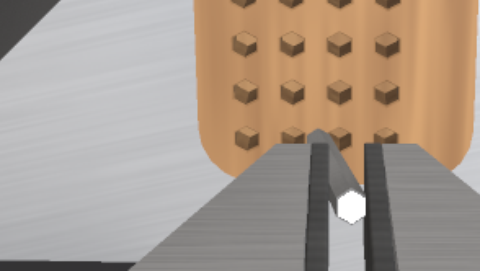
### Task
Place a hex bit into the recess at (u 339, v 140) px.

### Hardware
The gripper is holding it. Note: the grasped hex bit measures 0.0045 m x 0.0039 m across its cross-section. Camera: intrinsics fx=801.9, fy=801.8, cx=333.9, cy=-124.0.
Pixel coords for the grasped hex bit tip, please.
x=318, y=140
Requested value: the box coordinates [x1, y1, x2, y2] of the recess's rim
[327, 129, 350, 151]
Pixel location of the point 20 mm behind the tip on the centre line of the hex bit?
x=332, y=168
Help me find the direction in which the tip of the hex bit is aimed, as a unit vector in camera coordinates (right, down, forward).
[-0.12, 0.12, 0.98]
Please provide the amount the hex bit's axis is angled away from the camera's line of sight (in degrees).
13
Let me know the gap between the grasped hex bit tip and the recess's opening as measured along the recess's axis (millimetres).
10.6
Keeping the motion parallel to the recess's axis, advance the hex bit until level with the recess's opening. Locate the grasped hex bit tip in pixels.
x=320, y=111
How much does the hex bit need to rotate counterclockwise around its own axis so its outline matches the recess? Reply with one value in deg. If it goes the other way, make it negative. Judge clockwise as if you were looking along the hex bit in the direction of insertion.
0
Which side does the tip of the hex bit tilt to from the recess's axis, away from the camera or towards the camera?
Away
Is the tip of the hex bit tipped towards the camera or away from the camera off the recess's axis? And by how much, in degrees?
19 degrees away
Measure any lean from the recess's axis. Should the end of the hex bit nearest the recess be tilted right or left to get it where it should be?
right
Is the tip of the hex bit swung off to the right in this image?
No.
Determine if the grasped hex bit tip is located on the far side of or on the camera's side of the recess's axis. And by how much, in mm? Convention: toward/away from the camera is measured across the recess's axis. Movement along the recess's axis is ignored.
5.8 mm to the camera's side
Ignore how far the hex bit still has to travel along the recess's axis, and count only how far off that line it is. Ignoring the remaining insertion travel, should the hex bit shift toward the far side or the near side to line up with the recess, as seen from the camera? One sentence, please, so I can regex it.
It should shift toward the far side.
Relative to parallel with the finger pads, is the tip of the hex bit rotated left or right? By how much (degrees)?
7 degrees left
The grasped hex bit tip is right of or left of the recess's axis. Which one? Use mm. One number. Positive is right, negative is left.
-3.8
